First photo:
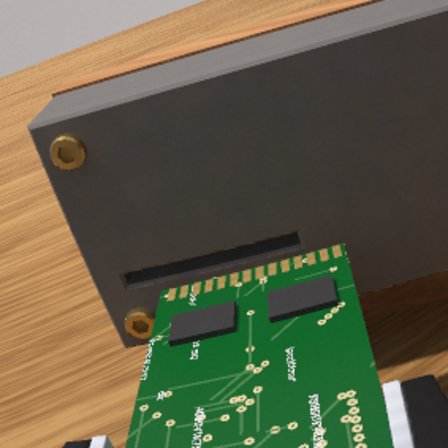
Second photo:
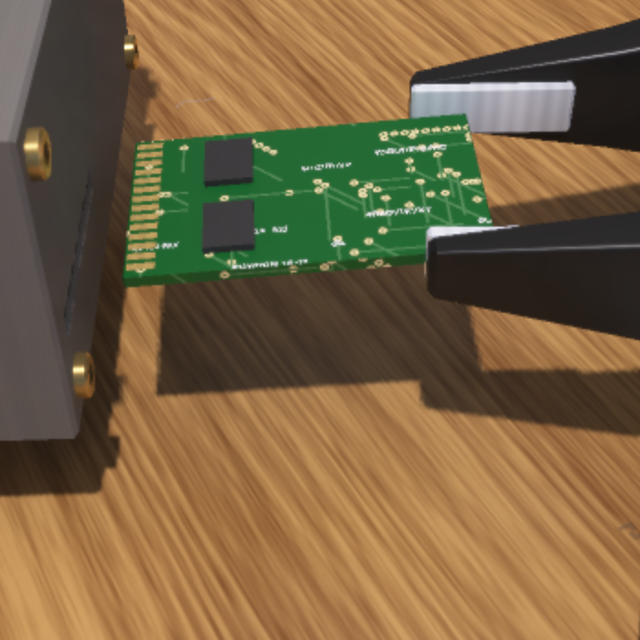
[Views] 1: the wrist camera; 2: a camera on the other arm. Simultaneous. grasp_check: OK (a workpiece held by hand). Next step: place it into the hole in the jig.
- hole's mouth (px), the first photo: [210, 262]
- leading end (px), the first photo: [252, 272]
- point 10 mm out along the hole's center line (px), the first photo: [205, 295]
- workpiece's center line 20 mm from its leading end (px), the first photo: [252, 348]
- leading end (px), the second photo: [130, 210]
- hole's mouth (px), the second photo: [79, 245]
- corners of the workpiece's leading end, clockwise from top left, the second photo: [135, 142], [137, 152], [124, 287], [122, 278]
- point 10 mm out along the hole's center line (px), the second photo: [157, 241]
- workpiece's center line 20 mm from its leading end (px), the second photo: [280, 198]
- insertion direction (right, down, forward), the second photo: [-1.00, 0.04, 0.07]
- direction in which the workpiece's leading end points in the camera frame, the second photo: [-0.99, 0.08, 0.08]
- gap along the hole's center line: 5.9 mm
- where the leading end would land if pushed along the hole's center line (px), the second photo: [85, 213]
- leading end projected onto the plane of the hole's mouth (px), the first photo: [252, 252]
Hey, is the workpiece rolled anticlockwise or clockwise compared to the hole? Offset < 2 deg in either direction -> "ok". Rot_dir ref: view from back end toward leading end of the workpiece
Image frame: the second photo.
ok
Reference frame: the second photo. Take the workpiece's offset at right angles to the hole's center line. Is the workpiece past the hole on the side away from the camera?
Yes
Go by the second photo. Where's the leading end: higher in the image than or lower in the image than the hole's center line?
higher
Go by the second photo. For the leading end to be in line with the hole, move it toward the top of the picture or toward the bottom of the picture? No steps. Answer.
down
